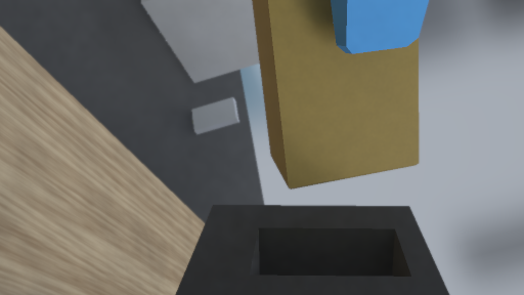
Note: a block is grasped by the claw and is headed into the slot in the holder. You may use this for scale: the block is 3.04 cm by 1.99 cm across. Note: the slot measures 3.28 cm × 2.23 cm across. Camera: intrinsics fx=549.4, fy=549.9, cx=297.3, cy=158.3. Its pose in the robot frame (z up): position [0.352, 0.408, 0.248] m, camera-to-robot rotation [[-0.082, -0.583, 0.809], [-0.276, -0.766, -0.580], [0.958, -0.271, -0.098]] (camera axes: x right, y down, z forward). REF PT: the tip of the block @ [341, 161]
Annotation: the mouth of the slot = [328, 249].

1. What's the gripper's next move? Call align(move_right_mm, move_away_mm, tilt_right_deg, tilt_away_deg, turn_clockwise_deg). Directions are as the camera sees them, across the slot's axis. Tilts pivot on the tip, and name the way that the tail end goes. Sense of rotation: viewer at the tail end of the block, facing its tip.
align(-2.6, -14.8, 5, 6, 15)
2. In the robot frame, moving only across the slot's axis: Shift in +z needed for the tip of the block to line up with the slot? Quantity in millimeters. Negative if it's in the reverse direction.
-3.3
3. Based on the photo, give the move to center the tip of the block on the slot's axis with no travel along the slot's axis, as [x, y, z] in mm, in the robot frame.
[-13.5, 5.6, -3.3]
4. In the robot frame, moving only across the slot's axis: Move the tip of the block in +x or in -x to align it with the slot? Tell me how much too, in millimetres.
13.5 mm -x
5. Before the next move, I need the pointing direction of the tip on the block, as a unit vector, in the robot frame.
[-0.22, -0.95, -0.20]
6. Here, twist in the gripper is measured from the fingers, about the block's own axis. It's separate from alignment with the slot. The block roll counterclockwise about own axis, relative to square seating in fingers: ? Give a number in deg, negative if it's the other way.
-18
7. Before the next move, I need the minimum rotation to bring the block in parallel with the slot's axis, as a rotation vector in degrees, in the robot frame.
[5, 0, -5]
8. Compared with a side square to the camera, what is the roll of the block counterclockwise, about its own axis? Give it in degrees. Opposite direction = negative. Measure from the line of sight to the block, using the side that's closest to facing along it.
+17
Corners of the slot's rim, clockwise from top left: [258, 227], [394, 228], [411, 276], [249, 275]
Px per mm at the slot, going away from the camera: 2.1
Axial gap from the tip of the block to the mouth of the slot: 15.7 mm
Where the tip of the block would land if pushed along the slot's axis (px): [339, 222]
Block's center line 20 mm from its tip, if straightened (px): [343, 77]
